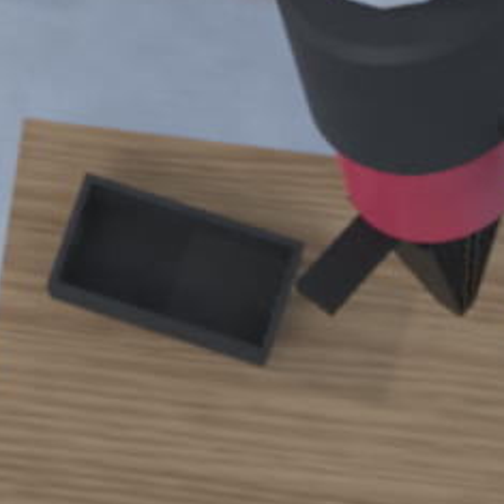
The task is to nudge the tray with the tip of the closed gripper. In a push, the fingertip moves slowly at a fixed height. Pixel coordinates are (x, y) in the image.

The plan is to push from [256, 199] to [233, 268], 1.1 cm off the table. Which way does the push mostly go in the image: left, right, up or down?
down

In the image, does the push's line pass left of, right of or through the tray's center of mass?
Right of it

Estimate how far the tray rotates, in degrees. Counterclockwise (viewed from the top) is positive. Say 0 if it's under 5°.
-20
